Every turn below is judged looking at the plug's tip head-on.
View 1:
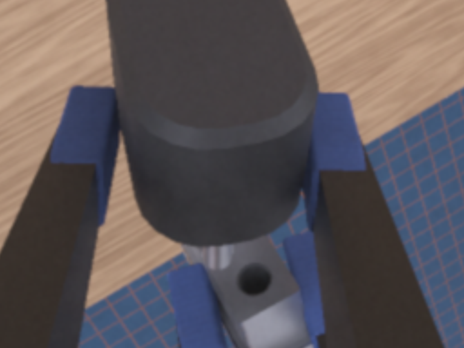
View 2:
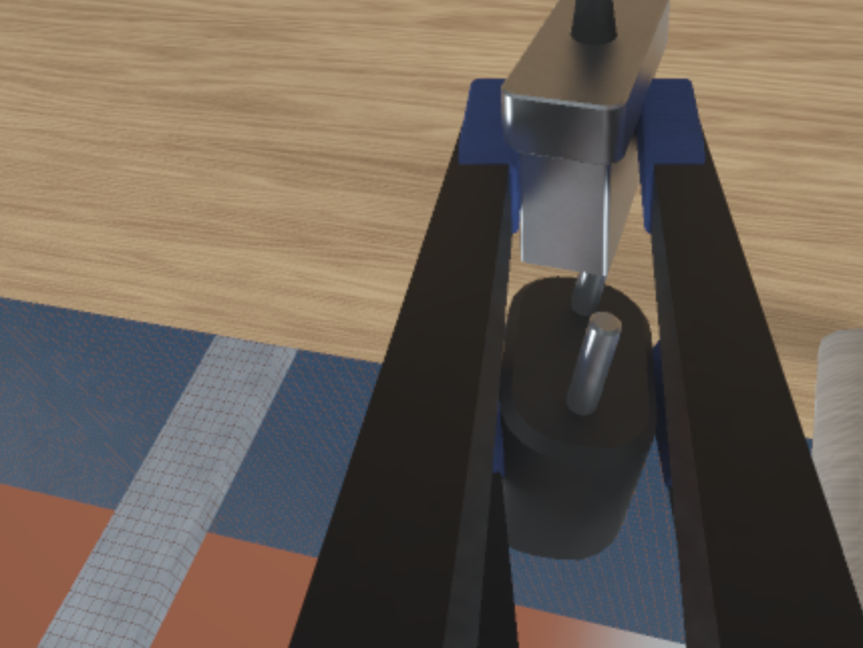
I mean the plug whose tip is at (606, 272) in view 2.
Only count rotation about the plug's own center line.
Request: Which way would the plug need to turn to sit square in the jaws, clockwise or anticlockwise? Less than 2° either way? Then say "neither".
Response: Anticlockwise
